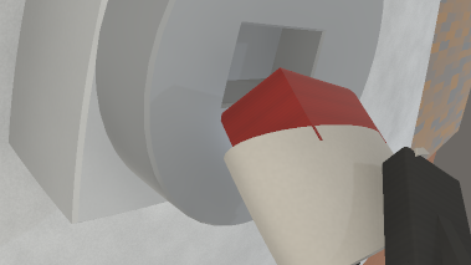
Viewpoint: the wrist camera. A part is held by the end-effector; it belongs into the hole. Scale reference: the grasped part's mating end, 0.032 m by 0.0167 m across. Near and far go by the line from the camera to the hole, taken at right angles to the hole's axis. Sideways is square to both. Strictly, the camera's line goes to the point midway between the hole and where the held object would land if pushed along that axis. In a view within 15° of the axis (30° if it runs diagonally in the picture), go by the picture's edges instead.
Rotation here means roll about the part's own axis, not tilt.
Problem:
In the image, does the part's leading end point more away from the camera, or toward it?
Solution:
Away
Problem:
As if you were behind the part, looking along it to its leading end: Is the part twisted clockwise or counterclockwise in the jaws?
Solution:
Clockwise
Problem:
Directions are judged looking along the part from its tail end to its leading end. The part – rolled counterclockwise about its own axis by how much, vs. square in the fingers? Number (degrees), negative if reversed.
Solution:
-11
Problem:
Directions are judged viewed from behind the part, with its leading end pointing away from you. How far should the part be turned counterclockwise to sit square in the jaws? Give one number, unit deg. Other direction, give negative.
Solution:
+11
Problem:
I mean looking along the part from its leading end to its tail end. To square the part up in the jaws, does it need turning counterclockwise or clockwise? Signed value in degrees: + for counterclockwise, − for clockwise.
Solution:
-11
